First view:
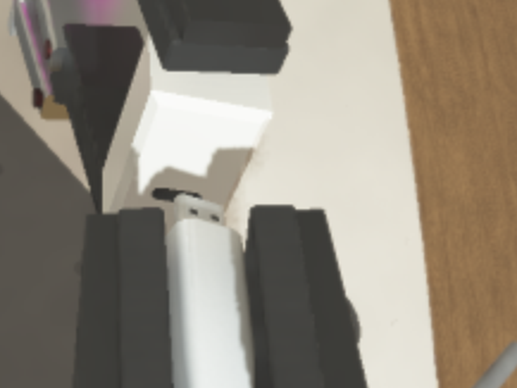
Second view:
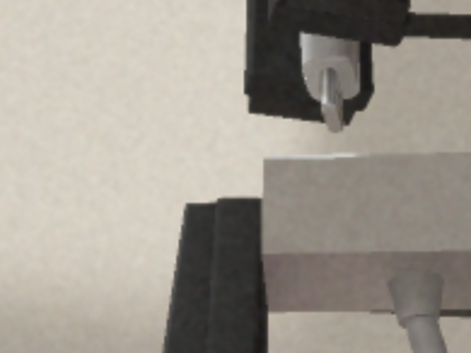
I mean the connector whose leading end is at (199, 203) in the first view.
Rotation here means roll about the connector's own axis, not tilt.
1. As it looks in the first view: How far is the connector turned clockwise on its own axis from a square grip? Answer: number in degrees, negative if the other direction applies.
25.4

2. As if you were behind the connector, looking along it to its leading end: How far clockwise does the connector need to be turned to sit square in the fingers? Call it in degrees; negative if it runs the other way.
-25.4

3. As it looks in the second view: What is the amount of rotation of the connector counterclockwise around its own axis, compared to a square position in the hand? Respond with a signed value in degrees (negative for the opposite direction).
25.4

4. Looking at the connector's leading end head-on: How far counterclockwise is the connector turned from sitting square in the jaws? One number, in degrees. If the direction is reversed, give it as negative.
25.4
